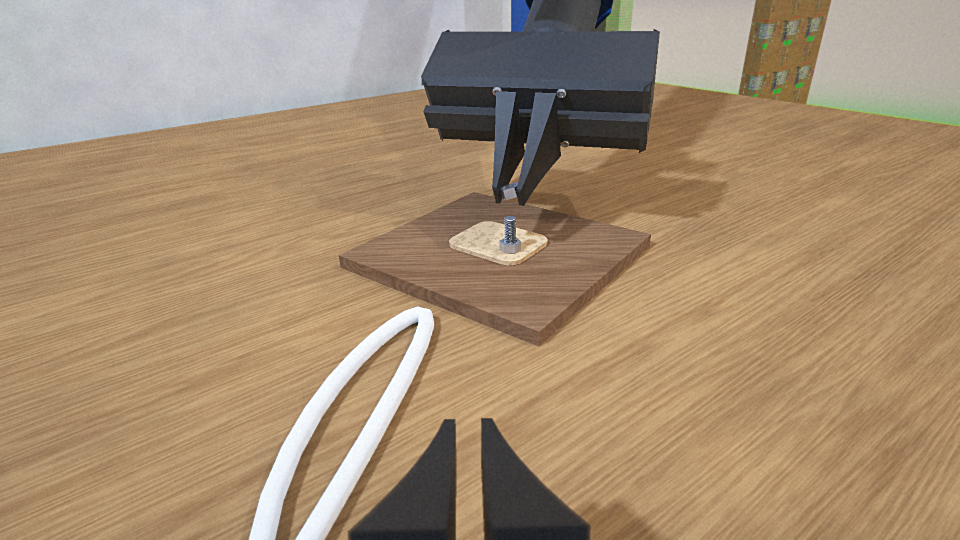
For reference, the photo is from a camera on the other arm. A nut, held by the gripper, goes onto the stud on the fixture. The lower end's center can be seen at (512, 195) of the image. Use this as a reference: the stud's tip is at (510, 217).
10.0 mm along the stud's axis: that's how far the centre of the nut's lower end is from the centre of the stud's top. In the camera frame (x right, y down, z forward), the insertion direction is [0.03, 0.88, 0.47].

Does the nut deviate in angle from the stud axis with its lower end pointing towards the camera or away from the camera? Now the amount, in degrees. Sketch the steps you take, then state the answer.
Lower end at (512, 195)
10 mm back along its center line: (506, 177)
If it were straight, that would be at (512, 176)
The difference has a component of 0.5 px away from the camera
At about 0.65 px/mm, that's 0.5 / 0.65 = 0.8 mm
Its upper end leans asin(0.8 / 10) = 5° that way, so its lower end points towards the camera
Answer: 5 degrees towards
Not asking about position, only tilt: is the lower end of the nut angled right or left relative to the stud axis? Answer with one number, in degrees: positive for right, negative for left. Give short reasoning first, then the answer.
Lower end at (512, 195)
10 mm back along its center line: (506, 177)
If it were straight, that would be at (512, 176)
The difference has a component of 5.6 px left
At about 2.03 px/mm, that's 5.6 / 2.03 = 2.8 mm
Its upper end leans asin(2.8 / 10) = 16° that way, so its lower end points right
Answer: 16
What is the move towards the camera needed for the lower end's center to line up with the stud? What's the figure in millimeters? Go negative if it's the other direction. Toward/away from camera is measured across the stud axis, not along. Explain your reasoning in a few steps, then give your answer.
Lower end at (512, 195), stud at (510, 217)
Gap along the axis ≈ 10.0 mm
Pushed straight on, it lands at (512, 214)
Its miss has a component of 3.4 px away from the camera
Scale that way ≈ 0.76 px/mm
Offset = 3.4 / 0.76 = 4.5 mm
Answer: 4.5
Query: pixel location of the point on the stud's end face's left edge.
(504, 217)
